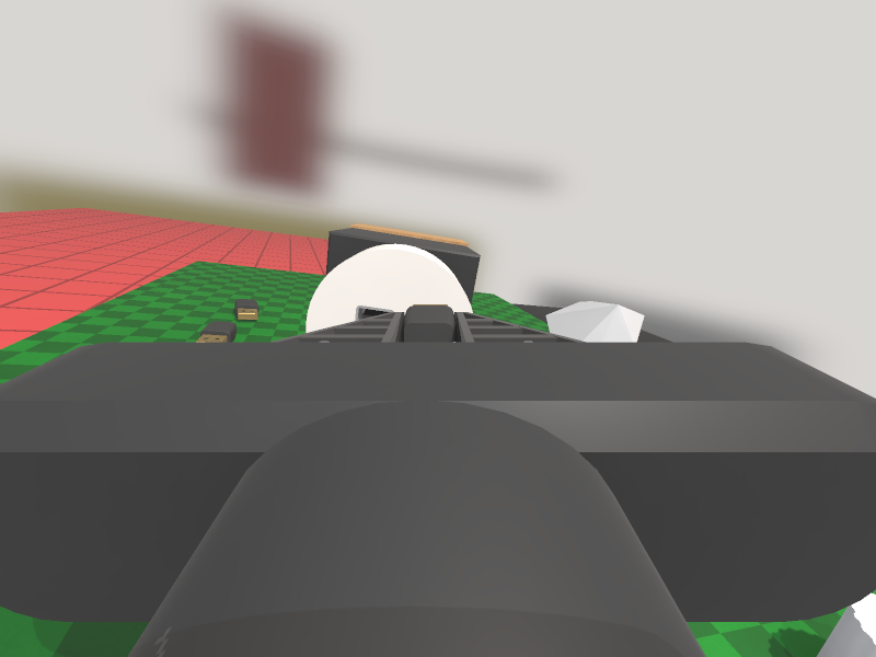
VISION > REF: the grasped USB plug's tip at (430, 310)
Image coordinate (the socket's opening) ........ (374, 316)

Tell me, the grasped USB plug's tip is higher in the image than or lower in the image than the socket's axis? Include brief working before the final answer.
Tip at (430, 310), socket at (374, 316)
Gap along the axis ≈ 10.3 mm
Pushed straight in, it lands at (429, 304)
Its miss has a component of 12.2 px toward the top of the picture
Scale that way ≈ 2.6 px/mm
Offset = 12.2 / 2.6 = 4.7 mm
=> higher
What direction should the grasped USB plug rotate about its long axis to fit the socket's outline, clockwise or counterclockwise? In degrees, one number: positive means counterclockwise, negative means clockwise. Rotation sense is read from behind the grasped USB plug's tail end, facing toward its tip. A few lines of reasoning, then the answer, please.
Across its tip, its midline runs from (413, 310) to (447, 310)
Matched to the socket, that would run from (413, 307) to (447, 313)
So it's rolled about 9° counterclockwise
=> -9
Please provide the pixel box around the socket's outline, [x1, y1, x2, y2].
[357, 307, 392, 325]
